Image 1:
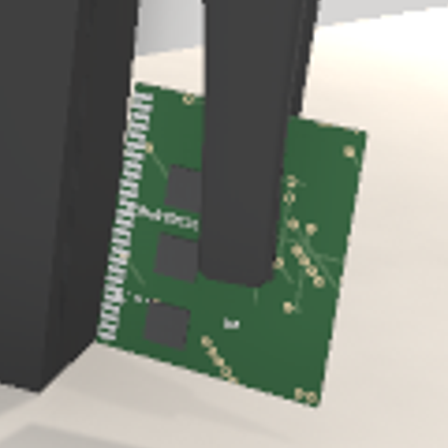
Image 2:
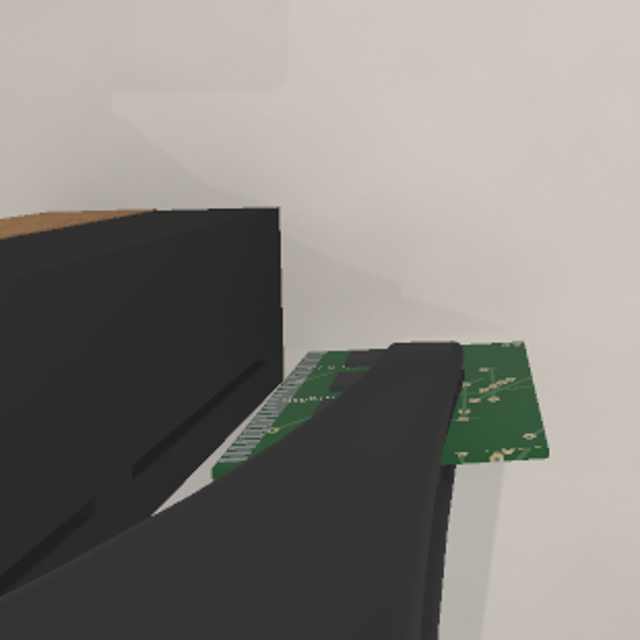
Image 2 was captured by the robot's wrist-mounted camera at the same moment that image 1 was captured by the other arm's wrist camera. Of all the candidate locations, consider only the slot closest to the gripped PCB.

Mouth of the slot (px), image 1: (71, 209)
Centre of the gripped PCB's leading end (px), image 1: (116, 213)
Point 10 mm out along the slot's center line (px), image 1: (117, 219)
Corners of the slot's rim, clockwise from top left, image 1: (82, 78), (87, 76), (60, 337), (56, 341)
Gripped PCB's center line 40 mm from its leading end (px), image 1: (312, 263)
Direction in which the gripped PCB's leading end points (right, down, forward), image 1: [-0.92, -0.18, 0.35]
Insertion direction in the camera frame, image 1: [-0.93, -0.13, 0.36]
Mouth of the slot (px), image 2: (216, 401)
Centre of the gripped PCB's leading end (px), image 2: (269, 402)
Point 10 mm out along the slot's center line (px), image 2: (274, 399)
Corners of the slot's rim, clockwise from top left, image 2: (131, 465), (270, 349), (270, 361), (132, 484)
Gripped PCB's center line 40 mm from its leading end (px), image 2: (500, 389)
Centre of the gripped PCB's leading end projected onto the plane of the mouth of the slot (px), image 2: (213, 404)
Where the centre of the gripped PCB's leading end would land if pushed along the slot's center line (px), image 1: (72, 204)
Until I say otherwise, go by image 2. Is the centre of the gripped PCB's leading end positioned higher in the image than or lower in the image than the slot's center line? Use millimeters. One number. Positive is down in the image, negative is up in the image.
0
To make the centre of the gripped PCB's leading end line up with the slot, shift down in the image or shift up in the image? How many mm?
0 mm
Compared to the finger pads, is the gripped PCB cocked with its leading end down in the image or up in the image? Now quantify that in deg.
0°
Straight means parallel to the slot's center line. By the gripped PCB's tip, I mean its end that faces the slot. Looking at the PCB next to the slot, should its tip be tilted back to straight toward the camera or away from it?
Its tip should be tilted back away from the camera.
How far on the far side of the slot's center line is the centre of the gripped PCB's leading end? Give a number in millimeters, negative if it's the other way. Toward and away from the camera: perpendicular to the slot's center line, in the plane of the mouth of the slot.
-1
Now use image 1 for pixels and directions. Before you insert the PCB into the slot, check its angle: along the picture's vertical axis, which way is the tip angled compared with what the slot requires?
Up
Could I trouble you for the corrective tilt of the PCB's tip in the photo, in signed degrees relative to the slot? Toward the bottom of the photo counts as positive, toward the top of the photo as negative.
+3°
